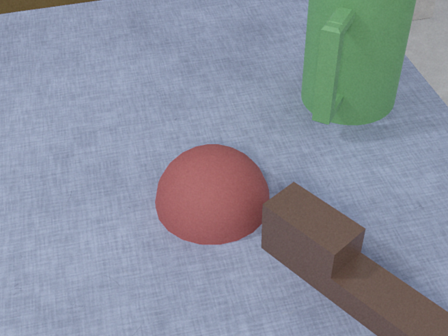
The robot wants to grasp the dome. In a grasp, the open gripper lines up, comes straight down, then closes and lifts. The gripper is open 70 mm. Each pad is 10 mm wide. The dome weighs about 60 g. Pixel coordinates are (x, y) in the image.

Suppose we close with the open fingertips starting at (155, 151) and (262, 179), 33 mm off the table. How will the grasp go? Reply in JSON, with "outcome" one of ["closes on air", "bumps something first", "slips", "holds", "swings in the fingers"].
{"outcome": "slips"}
